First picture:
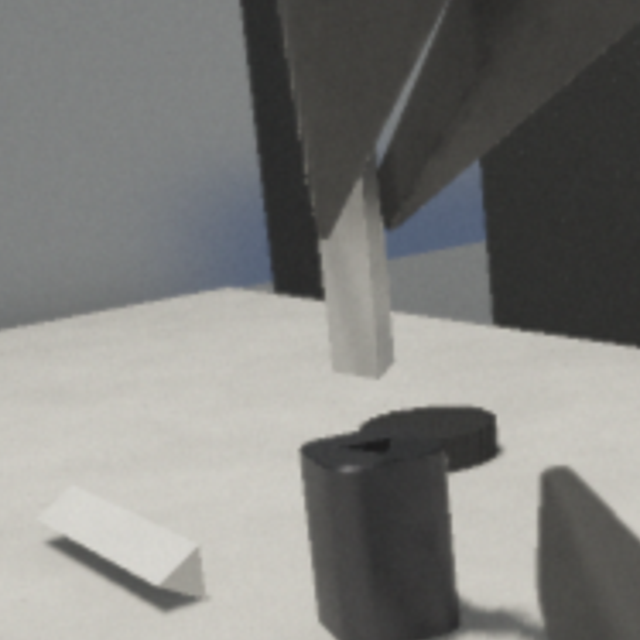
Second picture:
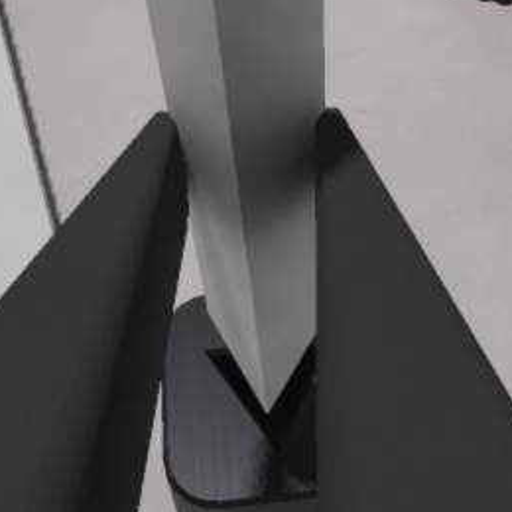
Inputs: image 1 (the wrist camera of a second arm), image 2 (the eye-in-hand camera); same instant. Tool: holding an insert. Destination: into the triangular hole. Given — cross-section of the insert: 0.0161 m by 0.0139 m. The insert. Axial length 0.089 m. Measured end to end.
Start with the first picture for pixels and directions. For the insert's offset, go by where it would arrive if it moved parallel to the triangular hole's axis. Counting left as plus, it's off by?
-1.6 mm

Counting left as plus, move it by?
1.6 mm

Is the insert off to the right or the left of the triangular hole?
It's off to the right.

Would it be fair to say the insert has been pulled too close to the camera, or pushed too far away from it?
pulled

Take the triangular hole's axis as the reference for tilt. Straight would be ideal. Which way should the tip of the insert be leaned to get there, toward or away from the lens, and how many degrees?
Toward the lens, 3°

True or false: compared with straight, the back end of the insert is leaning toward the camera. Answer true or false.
true

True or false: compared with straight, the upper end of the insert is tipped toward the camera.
True
